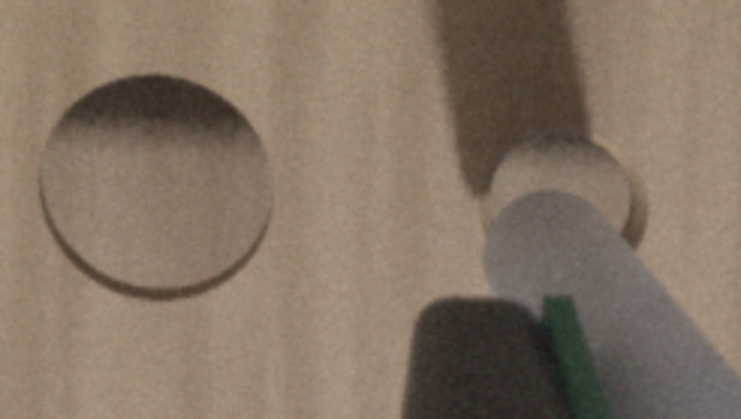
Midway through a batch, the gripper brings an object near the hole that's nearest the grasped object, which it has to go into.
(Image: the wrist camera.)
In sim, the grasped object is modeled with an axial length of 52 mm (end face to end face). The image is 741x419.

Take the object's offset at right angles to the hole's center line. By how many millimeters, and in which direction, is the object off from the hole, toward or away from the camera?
1.6 mm away from the camera
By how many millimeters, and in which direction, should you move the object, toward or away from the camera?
1.6 mm toward the camera
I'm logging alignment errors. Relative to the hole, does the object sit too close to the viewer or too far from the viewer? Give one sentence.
It sits too far from the viewer.
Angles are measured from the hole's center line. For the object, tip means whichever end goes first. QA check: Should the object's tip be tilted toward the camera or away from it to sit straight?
The tip should be tilted 7° toward the camera.
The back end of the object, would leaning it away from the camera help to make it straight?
Yes
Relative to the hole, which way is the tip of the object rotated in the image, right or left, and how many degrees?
Left, 6 degrees
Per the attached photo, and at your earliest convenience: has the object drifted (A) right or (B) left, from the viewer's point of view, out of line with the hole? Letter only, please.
B
